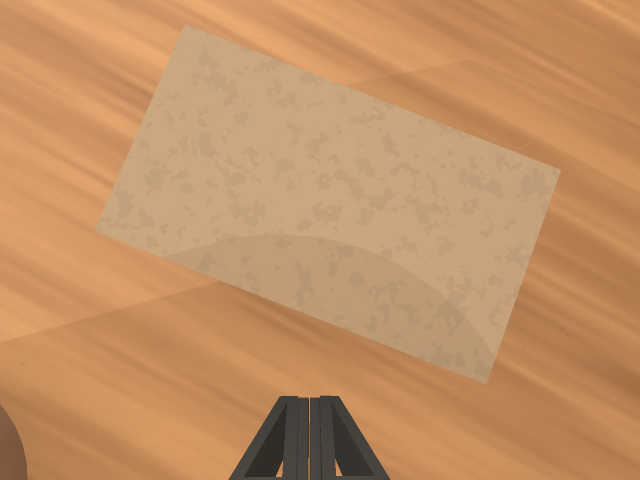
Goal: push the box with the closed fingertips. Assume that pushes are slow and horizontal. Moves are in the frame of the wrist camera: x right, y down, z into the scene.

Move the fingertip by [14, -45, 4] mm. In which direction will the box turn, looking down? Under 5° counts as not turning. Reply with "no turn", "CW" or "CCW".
CCW

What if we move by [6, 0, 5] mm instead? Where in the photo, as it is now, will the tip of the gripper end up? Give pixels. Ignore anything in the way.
[338, 409]

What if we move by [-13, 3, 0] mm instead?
[249, 433]
